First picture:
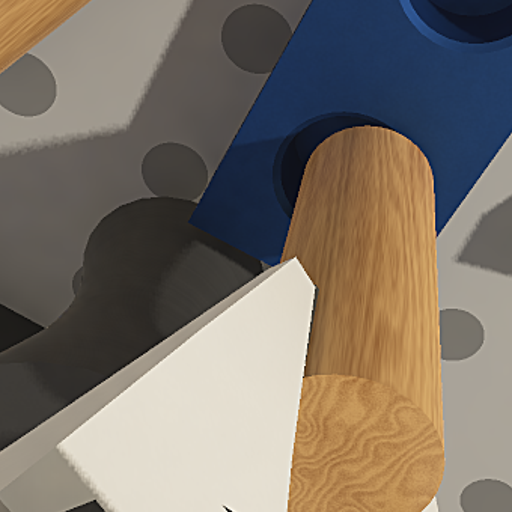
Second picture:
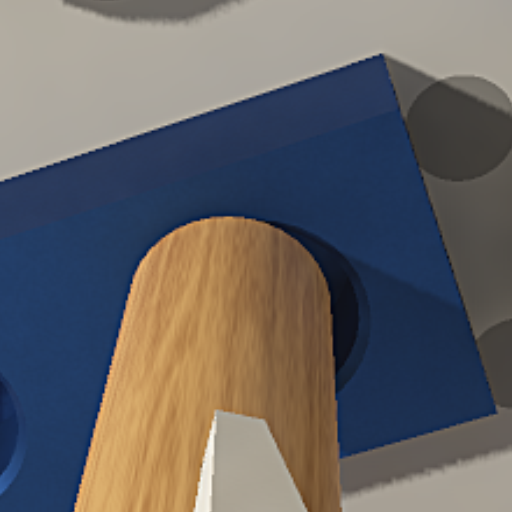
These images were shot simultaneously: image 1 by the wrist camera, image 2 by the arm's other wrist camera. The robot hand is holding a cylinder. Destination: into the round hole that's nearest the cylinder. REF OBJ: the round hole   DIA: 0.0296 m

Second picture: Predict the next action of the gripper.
Move the cylinder 3.8 mm to the right and 3.3 mm further from the camera. Then slide it straight in.
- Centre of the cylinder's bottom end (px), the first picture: (368, 186)
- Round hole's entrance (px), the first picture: (345, 180)
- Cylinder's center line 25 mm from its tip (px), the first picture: (361, 245)
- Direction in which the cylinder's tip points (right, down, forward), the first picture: [0.04, -0.39, 0.92]
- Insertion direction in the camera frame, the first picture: [0.07, -0.40, 0.91]
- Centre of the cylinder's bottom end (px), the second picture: (229, 309)
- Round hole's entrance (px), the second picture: (256, 324)
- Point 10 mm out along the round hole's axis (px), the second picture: (256, 359)
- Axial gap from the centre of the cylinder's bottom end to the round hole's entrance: 2.0 mm
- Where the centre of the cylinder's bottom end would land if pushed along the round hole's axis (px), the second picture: (229, 303)
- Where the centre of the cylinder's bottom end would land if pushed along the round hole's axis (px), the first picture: (369, 181)
